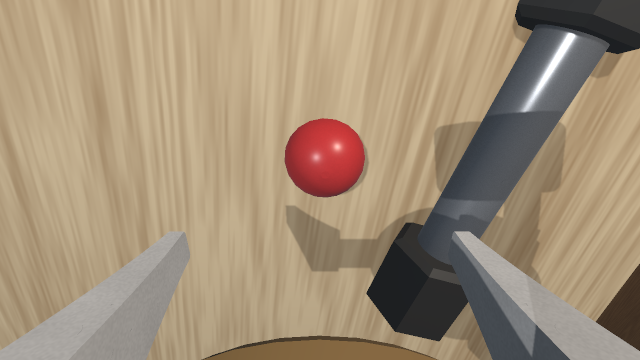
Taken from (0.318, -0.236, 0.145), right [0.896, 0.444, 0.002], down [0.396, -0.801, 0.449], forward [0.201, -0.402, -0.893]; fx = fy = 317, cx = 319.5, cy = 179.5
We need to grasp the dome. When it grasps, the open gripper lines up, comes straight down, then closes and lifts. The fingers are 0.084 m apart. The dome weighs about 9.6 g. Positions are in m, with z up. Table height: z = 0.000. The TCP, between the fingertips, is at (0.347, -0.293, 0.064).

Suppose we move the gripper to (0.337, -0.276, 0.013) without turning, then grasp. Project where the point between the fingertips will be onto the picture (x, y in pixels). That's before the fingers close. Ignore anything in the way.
(317, 134)

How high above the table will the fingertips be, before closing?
0.013 m

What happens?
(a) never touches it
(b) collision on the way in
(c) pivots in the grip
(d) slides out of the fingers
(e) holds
d

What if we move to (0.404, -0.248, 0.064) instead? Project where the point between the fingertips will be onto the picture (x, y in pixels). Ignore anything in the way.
(555, 204)
